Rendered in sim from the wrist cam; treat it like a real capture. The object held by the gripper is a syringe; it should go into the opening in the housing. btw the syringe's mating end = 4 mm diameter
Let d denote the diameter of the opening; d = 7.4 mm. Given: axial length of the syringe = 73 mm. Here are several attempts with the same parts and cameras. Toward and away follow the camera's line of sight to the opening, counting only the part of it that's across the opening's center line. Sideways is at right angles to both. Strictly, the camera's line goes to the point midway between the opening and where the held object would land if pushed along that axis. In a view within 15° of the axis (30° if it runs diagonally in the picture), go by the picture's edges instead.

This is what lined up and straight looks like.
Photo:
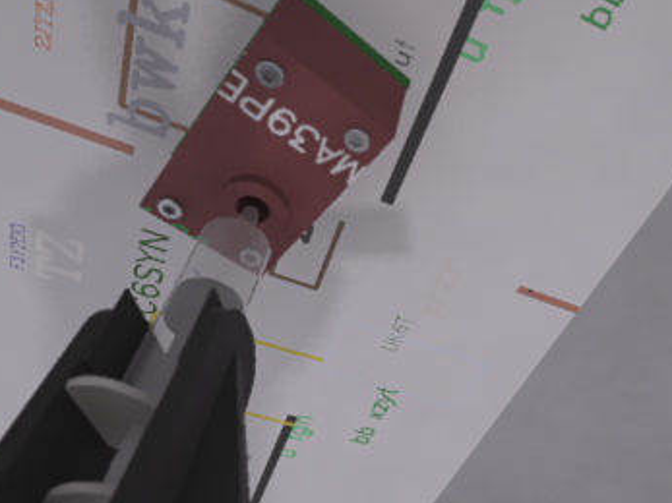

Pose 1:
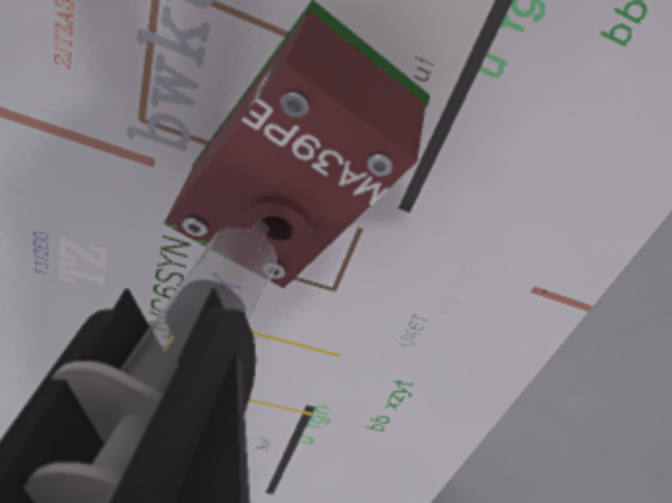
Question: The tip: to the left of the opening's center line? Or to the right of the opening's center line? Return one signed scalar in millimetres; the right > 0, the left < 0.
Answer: -3.2

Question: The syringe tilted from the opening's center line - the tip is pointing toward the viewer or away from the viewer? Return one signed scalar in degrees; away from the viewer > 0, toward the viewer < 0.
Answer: 8

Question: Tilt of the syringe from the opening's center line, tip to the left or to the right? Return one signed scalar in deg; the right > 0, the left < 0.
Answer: 6

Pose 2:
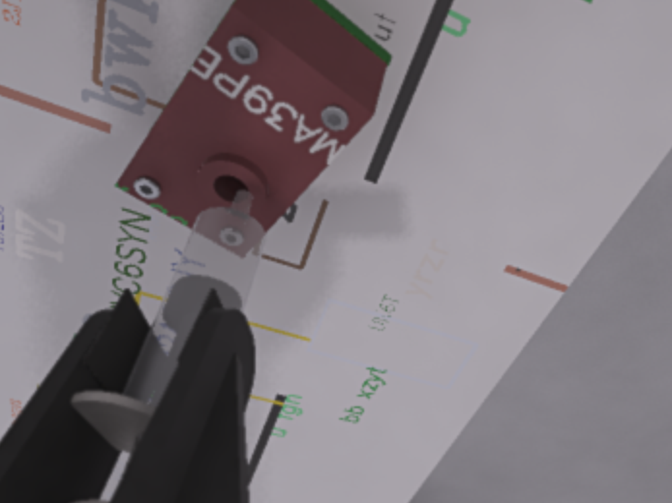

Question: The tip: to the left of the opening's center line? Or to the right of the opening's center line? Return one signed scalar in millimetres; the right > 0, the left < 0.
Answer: 3.0

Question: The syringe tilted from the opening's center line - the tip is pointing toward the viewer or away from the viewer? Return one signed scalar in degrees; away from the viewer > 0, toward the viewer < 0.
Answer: -3

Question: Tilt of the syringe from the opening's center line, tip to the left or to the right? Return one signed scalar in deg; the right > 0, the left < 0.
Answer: -3

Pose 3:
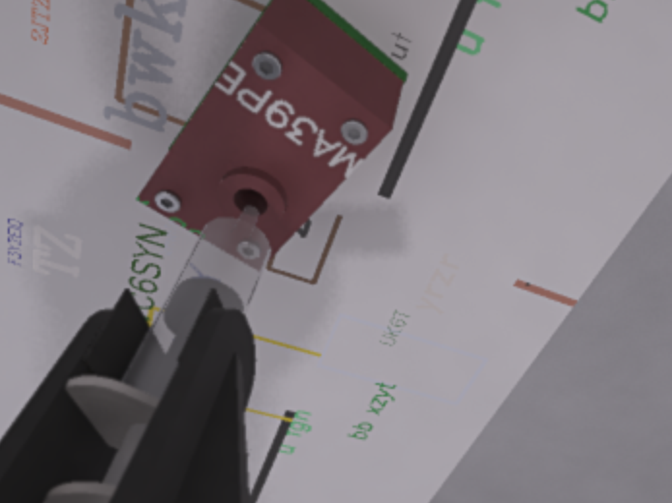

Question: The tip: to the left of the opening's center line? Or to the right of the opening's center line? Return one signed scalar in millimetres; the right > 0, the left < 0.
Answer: 1.0

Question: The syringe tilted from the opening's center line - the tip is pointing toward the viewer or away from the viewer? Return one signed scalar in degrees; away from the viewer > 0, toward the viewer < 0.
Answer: 0

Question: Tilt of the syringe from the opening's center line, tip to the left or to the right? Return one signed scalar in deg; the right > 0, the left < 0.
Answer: 0
